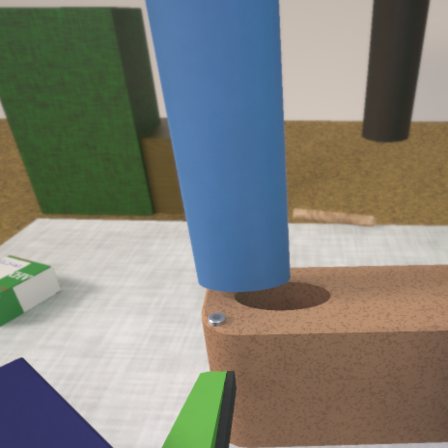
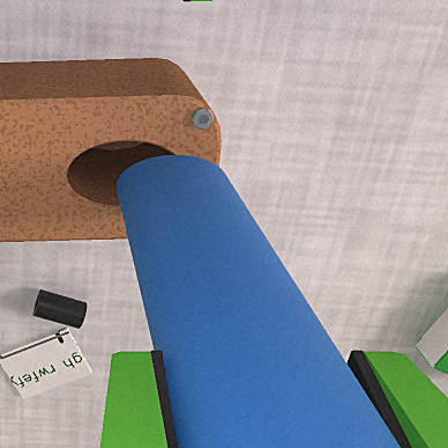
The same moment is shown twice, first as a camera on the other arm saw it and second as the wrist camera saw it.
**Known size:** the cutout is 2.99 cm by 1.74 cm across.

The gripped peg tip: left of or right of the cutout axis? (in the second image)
Right

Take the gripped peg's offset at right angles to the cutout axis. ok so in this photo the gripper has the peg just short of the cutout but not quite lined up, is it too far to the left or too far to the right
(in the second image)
too far to the right

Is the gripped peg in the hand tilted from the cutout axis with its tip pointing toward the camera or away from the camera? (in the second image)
Toward

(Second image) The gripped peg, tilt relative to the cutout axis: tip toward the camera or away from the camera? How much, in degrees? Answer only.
2° toward

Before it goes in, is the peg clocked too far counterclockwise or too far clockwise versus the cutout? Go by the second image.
clockwise

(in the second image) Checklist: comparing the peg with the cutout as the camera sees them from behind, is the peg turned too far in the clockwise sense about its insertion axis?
Yes

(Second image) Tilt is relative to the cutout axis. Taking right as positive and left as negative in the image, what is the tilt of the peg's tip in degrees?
-2°

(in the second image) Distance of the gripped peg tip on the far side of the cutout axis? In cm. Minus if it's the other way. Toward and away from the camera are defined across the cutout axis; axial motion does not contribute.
0.47

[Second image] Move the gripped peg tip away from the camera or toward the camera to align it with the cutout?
Toward
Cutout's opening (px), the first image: [282, 294]
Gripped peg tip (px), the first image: [244, 278]
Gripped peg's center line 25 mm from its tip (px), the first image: [234, 197]
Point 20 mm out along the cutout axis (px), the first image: [282, 233]
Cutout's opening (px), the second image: [124, 174]
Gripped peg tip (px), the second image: [172, 185]
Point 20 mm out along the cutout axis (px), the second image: [129, 204]
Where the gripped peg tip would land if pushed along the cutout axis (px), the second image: [169, 178]
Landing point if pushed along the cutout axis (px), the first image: [245, 292]

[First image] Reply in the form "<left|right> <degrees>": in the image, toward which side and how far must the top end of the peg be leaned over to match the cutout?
right 2

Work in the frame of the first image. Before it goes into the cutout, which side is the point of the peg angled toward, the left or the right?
It's angled toward the right.

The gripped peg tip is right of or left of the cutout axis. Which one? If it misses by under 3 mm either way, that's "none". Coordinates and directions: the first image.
Left

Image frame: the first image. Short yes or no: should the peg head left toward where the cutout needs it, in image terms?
No

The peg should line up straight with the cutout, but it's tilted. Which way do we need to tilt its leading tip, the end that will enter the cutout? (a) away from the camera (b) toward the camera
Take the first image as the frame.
a

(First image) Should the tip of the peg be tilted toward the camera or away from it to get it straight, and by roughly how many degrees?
Away from the camera, 2°

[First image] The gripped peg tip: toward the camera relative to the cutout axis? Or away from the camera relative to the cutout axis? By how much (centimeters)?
0.18 cm away

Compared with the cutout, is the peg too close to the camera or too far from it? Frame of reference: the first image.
Too far
